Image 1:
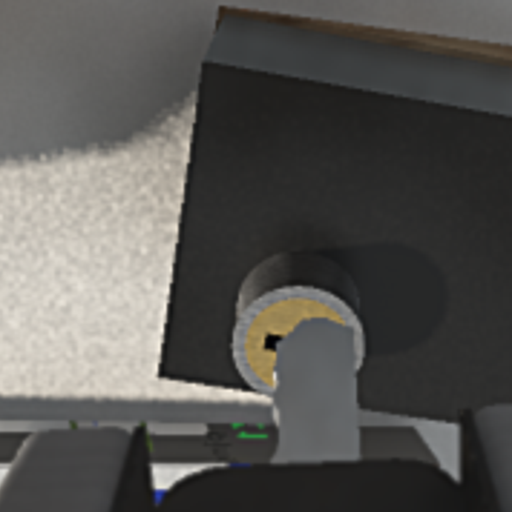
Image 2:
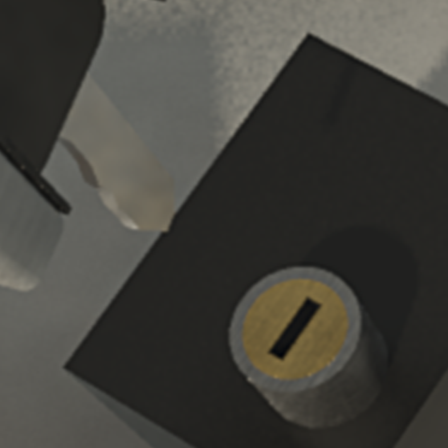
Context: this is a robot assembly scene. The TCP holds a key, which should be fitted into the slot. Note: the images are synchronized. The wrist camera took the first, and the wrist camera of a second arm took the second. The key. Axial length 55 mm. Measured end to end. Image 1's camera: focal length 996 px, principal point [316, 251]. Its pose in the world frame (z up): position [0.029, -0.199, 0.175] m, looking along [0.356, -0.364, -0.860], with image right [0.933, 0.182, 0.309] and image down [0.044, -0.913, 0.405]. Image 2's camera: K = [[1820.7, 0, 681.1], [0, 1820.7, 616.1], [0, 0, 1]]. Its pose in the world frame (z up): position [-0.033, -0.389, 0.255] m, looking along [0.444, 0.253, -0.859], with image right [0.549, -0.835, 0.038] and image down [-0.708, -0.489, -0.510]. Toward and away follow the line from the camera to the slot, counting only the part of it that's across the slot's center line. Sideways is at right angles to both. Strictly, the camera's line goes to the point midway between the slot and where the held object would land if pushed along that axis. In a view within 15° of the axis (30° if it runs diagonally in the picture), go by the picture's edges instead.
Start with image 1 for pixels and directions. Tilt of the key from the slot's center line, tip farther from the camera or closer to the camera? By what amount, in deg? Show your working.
If it were straight, the key would be seen about 26° from end-on
It's seen about 27° from end-on
Its back end leans 27 - 26 = 1° farther from the camera, so its tip points closer to the camera
Answer: Closer, 1°
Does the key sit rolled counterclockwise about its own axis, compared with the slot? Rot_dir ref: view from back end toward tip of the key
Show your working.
Across its tip, its midline runs from [303, 326] to [326, 325]
Matched to the slot, that would run from [303, 323] to [326, 327]
So it's rolled about 14° counterclockwise
Answer: Yes
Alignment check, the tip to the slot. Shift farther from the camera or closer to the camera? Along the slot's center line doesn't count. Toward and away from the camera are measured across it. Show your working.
Image 1: tip at [314, 325], slot at [298, 346]
Image 2: tip at [163, 220], slot at [295, 328]
Let g be the gap along the axis, d the offset away from image 1's camera, and s the offset to the right in image 1
s ≈ 2.1 mm
In image 1 it looks -2.5 mm out along the axis: 0.46 g + 0.89 d - 0.01 s = -2.5
In image 2 it looks 20.6 mm out along the axis: 0.52 g - 0.74 d + 0.43 s = 20.6
Solving: g = 19.5 mm, d = -12.9 mm
Answer: Farther
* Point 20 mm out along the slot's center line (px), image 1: [297, 422]
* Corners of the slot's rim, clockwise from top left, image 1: [266, 332], [333, 343], [330, 360], [263, 349]
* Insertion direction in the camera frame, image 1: [-0.01, -0.37, 0.93]
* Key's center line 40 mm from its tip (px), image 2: [17, 49]
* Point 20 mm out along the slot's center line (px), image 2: [242, 261]
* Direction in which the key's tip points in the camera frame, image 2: [0.12, 0.25, 0.96]
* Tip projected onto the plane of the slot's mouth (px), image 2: [220, 288]
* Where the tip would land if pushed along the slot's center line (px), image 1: [313, 262]
